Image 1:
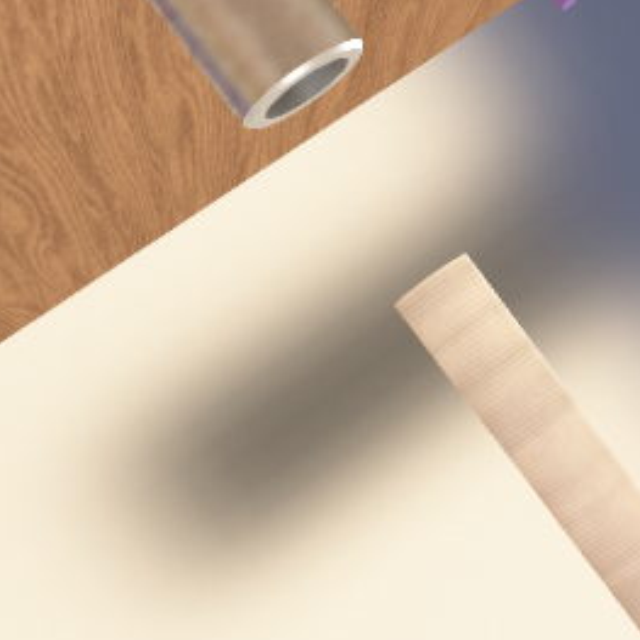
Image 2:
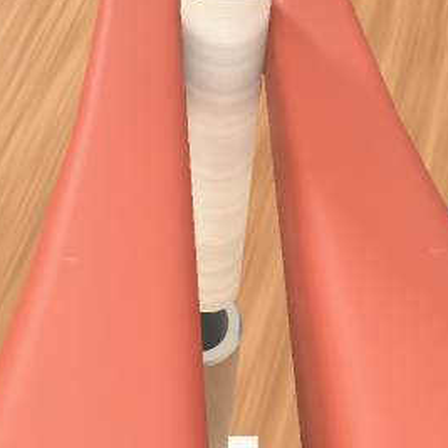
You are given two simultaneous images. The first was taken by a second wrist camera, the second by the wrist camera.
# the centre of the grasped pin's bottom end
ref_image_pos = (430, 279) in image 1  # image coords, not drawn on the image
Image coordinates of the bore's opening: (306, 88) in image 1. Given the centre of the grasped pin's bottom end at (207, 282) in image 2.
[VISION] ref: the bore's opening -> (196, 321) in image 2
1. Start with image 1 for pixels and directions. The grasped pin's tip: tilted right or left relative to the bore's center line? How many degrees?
0°

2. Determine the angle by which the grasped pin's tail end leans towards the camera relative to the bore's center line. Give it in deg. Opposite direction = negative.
0

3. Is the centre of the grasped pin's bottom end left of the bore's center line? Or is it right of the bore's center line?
left

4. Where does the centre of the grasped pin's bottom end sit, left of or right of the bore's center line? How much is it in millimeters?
left, 1.1 mm

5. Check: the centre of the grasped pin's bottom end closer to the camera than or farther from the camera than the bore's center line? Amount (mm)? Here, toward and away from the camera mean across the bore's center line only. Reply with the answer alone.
closer, 3.5 mm

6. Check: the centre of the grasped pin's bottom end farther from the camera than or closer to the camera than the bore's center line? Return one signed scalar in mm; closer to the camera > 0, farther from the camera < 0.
3.5
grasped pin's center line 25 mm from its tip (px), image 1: (635, 552)
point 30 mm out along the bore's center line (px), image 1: (553, 418)
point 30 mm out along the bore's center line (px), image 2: (203, 181)
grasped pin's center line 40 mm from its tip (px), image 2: (223, 32)
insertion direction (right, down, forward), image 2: [0.03, 0.63, 0.78]
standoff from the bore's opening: 16.6 mm
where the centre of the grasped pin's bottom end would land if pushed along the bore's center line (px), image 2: (202, 351)
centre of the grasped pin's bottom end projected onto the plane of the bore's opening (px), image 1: (287, 89)

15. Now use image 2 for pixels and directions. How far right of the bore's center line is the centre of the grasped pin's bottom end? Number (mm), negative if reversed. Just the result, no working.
0.9
